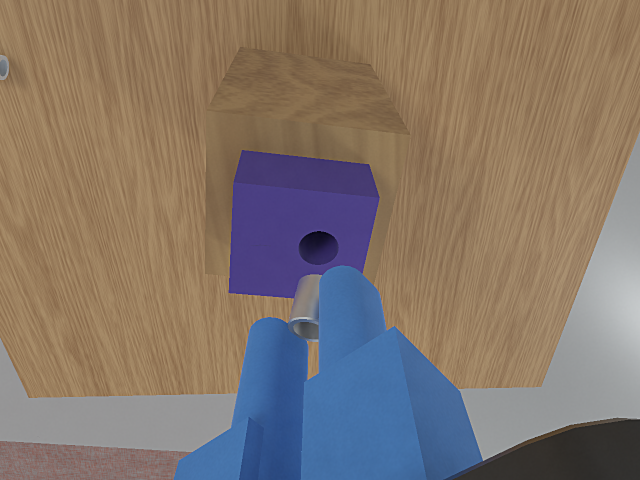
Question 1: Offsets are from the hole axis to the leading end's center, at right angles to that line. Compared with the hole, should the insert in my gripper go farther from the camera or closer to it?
It should go closer to the camera.

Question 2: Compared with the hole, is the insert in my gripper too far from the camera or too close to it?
It's too far from the camera.

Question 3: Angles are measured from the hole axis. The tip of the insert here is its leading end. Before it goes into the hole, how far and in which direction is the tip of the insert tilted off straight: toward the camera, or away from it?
17.1° toward the camera

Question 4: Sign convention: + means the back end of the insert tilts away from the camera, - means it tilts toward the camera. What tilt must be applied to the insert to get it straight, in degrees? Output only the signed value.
-17.1

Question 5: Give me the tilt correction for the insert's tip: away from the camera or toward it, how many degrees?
Away from the camera, 17.1°

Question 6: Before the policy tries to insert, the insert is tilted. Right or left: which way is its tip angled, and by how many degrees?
Right, 13.7 degrees

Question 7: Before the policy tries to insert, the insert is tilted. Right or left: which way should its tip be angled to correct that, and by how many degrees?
Left, 13.7 degrees
